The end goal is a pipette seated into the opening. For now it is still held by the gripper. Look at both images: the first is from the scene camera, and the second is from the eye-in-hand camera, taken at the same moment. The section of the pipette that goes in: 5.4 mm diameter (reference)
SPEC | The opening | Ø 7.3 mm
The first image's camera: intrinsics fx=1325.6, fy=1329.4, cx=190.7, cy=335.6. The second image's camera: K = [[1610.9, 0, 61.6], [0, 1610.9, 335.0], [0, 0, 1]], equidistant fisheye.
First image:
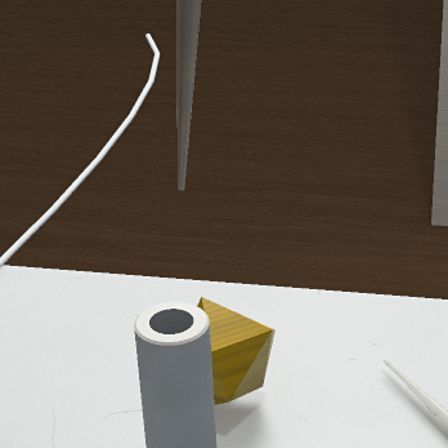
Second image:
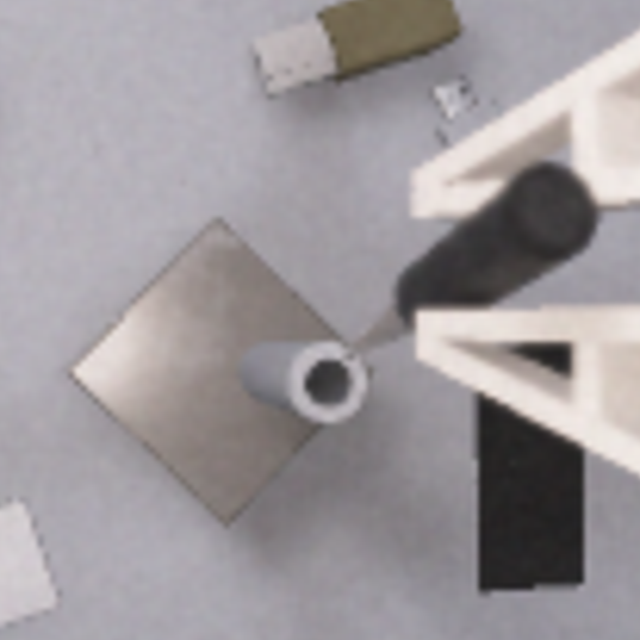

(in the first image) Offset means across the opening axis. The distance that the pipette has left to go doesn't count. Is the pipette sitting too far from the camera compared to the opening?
Yes

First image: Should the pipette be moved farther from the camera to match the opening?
No

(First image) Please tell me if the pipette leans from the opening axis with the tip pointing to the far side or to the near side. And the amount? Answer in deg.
near side, 4.0°

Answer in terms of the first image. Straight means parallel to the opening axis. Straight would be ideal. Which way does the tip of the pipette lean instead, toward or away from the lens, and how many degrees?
Toward the lens, 4.0°
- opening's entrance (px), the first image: (171, 321)
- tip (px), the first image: (181, 189)
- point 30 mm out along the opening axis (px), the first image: (158, 155)
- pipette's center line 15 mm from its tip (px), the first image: (185, 96)
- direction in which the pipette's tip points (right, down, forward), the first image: [-0.04, 0.86, 0.52]
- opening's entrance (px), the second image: (328, 383)
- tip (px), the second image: (346, 357)
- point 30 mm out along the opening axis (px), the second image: (363, 389)
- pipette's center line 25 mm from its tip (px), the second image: (379, 334)
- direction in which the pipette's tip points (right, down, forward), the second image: [0.02, 0.12, 0.99]
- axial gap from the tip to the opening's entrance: 22 mm
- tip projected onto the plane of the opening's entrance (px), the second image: (322, 355)
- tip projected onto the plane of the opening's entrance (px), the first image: (189, 309)

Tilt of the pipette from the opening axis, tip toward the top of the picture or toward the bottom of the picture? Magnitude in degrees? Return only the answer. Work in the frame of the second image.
down, 7.1°
